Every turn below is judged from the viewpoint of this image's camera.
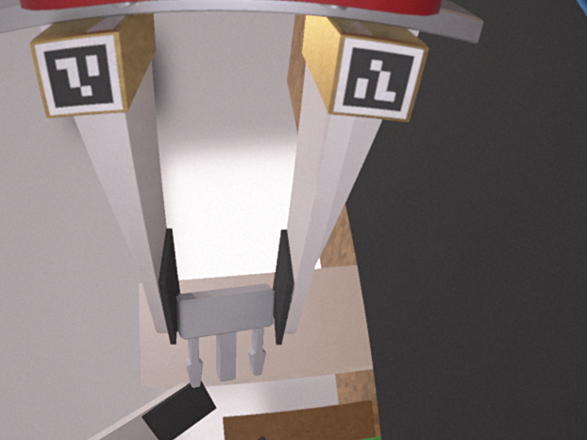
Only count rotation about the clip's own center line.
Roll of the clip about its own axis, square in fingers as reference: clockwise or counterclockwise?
Counterclockwise
